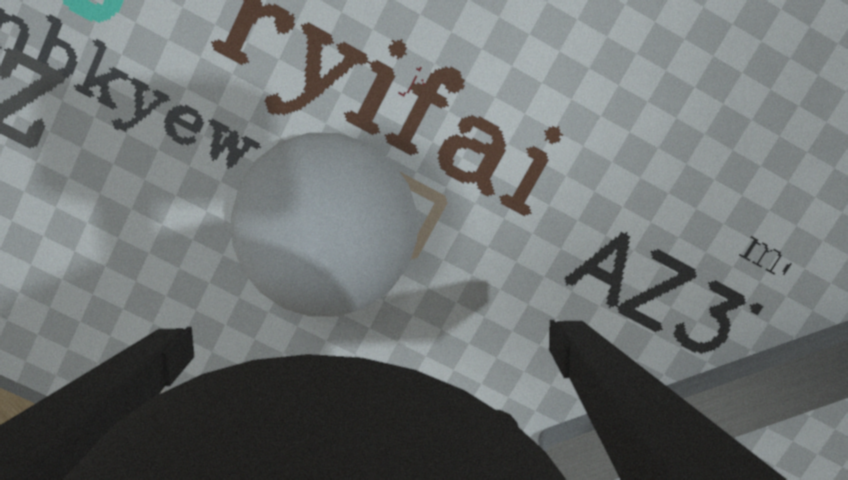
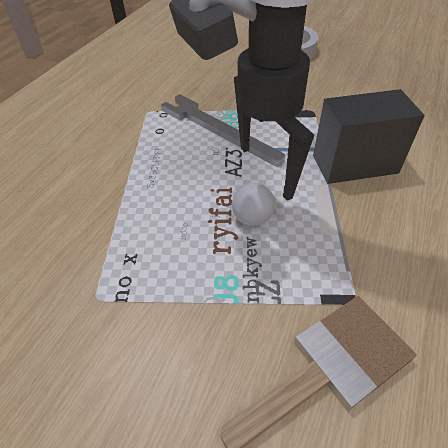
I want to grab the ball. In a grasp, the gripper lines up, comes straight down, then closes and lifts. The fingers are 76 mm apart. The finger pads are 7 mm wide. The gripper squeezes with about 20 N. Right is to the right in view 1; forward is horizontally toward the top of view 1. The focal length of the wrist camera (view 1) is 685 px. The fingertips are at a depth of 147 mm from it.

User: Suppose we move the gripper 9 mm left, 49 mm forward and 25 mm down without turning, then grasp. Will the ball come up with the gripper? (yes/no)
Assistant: no

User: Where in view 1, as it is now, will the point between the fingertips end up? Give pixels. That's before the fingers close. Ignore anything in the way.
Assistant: (337, 105)

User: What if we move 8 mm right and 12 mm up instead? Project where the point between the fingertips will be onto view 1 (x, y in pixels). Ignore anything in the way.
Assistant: (406, 359)

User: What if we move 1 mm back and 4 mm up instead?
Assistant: (370, 349)
